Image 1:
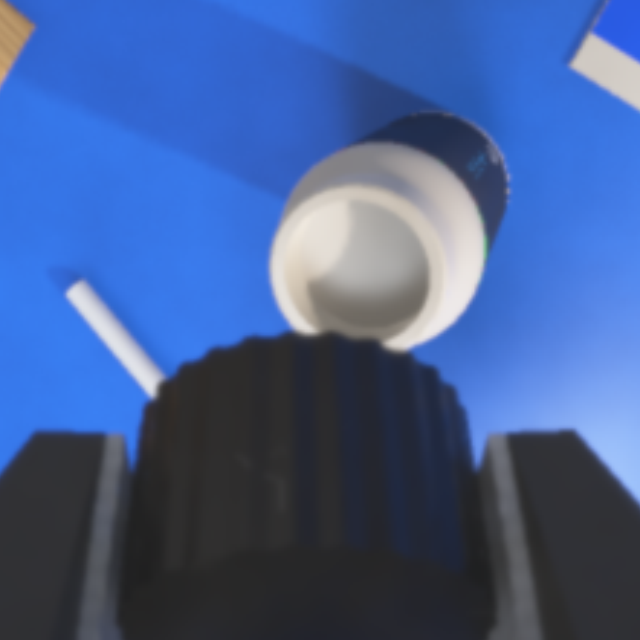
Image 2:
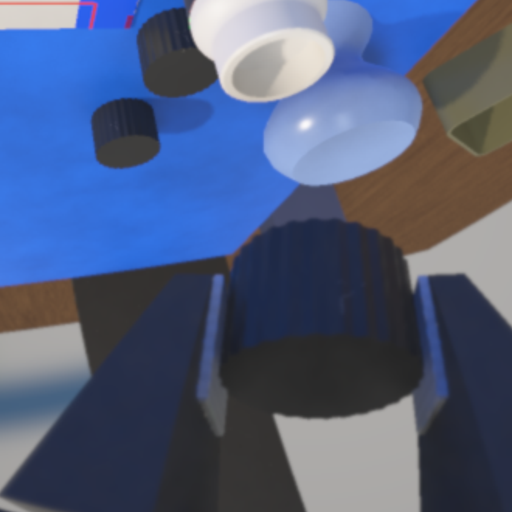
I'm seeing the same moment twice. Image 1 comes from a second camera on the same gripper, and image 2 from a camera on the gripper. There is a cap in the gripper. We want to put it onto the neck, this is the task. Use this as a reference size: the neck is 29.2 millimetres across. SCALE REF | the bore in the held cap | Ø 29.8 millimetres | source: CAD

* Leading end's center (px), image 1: (303,443)
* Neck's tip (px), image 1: (355,274)
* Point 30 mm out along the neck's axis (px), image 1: (301,334)
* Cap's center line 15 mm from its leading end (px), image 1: (305,565)
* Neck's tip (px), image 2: (279,69)
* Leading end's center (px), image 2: (319,279)
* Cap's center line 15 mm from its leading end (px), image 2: (321,344)
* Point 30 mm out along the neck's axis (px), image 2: (317,178)
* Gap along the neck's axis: 51.9 mm
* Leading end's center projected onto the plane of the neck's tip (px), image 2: (250,67)
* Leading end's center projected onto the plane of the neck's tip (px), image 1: (397,303)
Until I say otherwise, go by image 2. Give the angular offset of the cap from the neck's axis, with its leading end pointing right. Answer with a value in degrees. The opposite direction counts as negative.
12.8
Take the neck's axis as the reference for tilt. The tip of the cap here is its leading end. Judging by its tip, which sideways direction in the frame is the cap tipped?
Right
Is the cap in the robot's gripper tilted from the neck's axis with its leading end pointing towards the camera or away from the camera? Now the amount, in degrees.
29.8 degrees away
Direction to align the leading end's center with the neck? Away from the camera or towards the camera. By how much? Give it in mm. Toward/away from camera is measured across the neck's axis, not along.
4.9 mm away
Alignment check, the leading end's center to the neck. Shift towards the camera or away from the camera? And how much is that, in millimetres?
4.9 mm away
